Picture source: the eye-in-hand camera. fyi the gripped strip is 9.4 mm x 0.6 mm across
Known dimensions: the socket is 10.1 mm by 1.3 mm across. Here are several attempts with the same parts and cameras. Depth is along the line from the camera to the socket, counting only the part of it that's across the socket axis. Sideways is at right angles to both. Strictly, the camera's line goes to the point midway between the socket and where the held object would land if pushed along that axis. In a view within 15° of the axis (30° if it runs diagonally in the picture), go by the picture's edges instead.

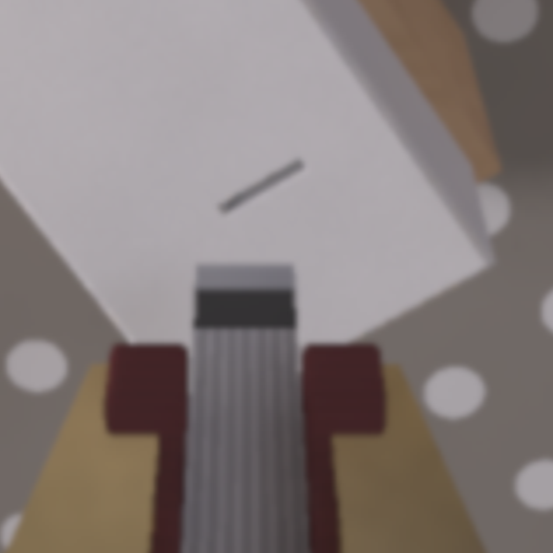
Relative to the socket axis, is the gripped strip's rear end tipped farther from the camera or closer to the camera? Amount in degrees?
0 deg
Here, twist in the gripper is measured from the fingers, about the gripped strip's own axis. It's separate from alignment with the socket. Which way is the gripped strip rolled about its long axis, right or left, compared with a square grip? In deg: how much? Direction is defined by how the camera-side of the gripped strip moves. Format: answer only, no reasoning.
0 deg
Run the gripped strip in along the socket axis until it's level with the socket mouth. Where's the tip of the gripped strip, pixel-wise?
[245, 178]
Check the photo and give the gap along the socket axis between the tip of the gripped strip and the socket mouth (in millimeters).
16 mm

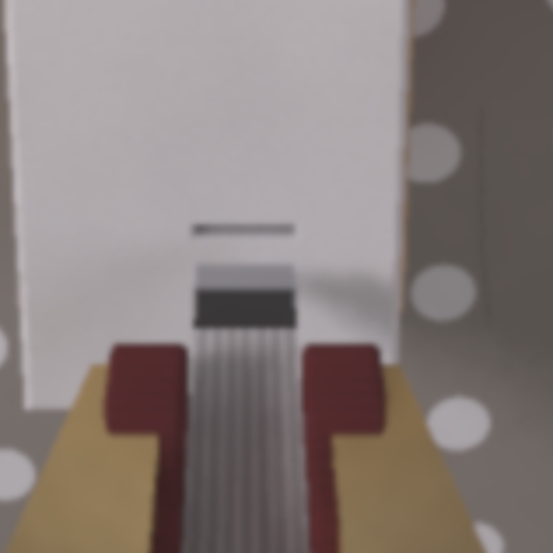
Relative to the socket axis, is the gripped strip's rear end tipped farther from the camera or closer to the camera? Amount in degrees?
0 deg
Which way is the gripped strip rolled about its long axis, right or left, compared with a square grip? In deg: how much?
0 deg
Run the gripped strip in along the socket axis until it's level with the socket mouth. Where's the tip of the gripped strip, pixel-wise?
[245, 231]
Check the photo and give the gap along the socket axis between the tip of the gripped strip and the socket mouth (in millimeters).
6 mm

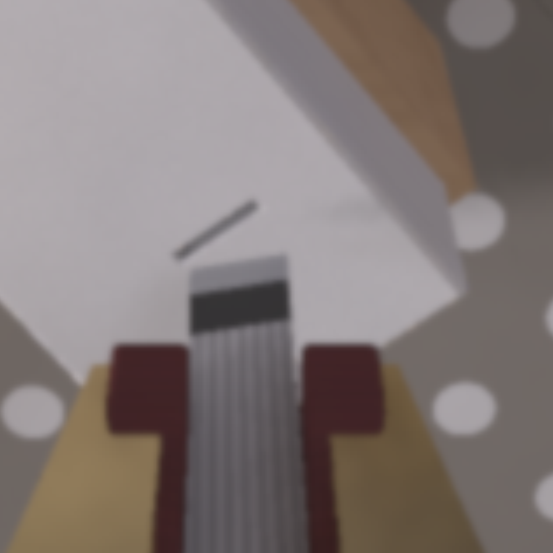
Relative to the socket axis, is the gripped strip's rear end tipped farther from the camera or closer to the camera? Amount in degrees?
Farther, 1 deg
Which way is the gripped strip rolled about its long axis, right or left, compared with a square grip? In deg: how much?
Left, 10 deg
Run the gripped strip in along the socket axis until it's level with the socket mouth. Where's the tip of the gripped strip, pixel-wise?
[238, 216]
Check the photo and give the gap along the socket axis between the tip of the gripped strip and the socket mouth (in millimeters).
8 mm

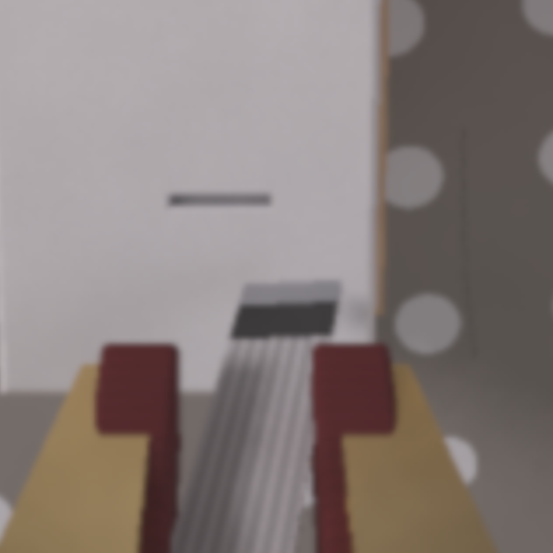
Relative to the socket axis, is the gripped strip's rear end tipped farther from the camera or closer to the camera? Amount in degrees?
0 deg
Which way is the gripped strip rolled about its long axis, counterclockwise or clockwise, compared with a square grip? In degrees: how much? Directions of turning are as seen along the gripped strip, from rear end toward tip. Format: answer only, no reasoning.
Counterclockwise, 8 deg
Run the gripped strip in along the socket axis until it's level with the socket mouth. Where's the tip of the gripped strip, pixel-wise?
[290, 246]
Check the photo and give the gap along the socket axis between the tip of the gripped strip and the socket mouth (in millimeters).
8 mm

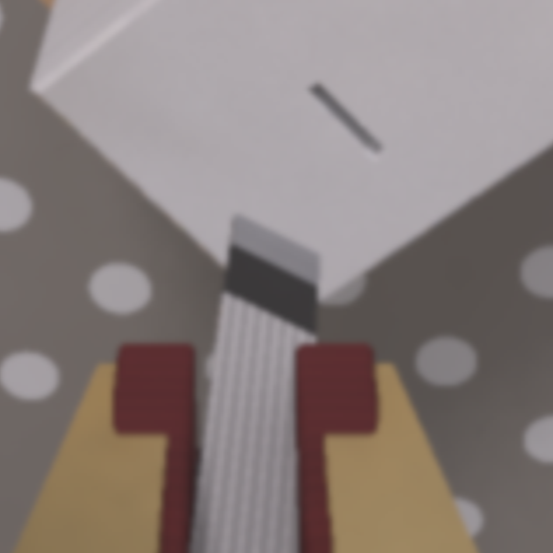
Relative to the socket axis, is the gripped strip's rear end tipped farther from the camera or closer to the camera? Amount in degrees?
Farther, 6 deg
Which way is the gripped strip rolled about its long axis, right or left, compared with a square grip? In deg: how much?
Right, 30 deg
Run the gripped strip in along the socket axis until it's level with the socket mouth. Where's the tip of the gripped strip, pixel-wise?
[279, 172]
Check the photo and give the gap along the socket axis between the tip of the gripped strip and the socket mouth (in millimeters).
10 mm

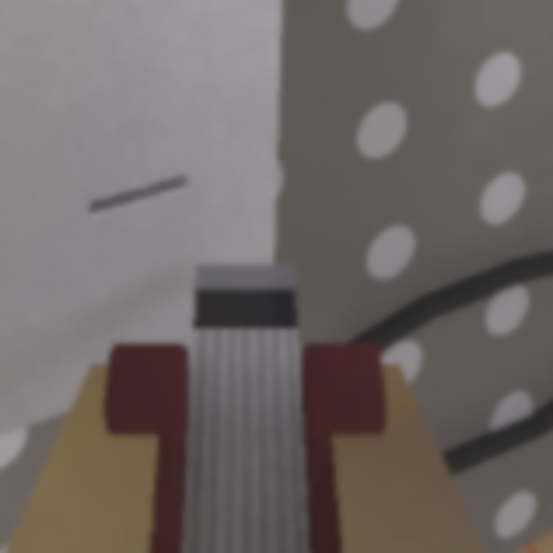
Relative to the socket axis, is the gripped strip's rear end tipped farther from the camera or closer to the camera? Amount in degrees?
Closer, 21 deg
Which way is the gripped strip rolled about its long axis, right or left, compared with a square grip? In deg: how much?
0 deg
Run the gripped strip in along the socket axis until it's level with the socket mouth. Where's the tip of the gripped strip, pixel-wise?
[223, 246]
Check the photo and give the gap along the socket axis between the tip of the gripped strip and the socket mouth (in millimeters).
4 mm

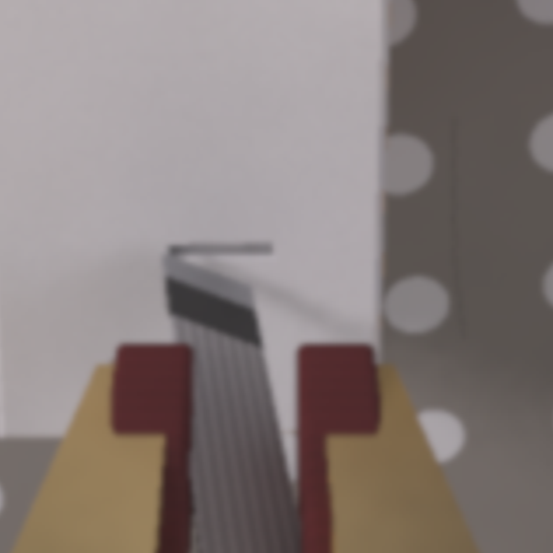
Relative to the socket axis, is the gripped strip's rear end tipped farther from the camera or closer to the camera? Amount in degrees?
Closer, 1 deg
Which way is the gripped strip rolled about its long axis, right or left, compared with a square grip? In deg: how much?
Right, 27 deg
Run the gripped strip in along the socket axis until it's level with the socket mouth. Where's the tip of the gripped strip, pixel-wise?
[205, 257]
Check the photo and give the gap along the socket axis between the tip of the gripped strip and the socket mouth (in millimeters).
2 mm

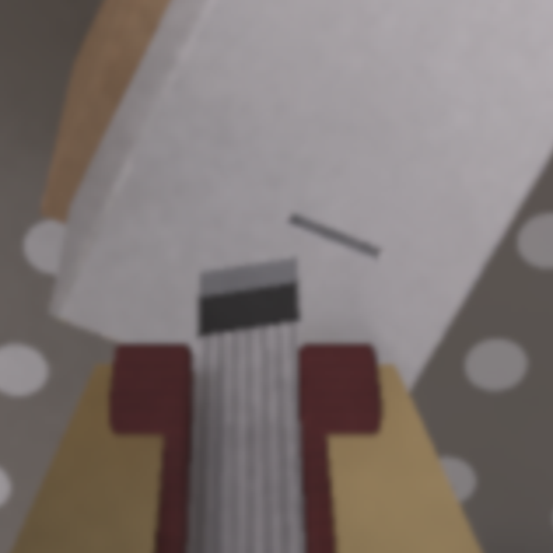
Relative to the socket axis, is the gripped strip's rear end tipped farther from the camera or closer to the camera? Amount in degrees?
Closer, 1 deg
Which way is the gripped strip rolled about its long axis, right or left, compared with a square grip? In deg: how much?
Left, 10 deg
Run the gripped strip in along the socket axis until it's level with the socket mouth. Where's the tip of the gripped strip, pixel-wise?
[249, 206]
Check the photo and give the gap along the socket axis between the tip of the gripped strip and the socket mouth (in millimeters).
10 mm
